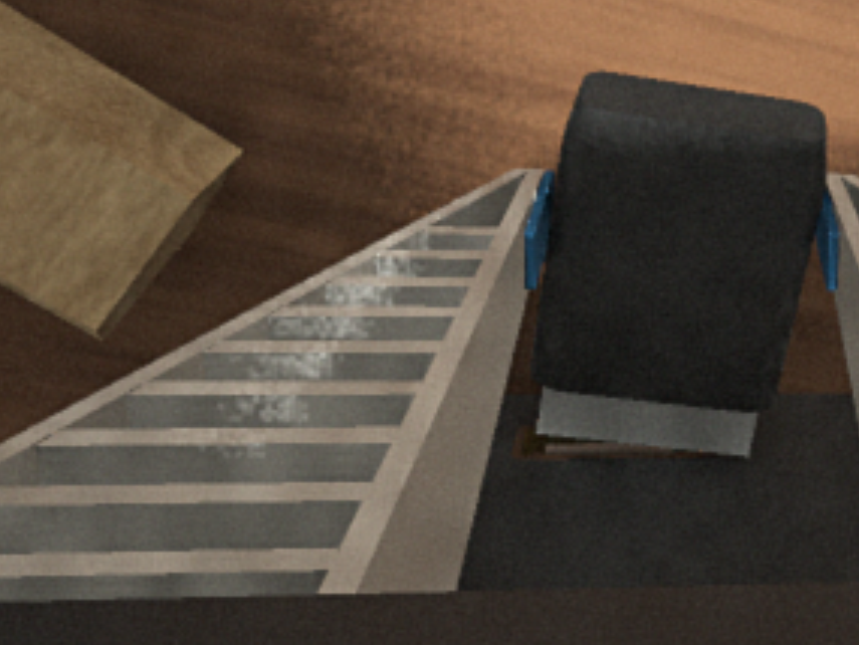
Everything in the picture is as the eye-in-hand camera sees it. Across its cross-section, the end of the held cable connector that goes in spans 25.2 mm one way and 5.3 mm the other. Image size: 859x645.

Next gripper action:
Swing the held cable connector's rear end 8 degrees left and 10 degrees away from the camera, pivoting on its tip. Shift the held cable connector 1.9 mm left and 3.6 mm away from the camera. Then slide it straight in.
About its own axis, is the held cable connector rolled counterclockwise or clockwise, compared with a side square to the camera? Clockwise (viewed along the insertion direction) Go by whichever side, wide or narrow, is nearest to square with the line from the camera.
Counterclockwise
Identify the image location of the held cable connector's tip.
[644, 431]
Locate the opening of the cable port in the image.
[628, 441]
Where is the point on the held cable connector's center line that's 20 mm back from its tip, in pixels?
[670, 294]
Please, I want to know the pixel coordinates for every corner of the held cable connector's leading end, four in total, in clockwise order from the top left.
[541, 405], [747, 428], [747, 457], [536, 435]
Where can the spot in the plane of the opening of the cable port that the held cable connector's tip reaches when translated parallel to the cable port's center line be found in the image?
[644, 456]
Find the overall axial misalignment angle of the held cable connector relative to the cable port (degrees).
12
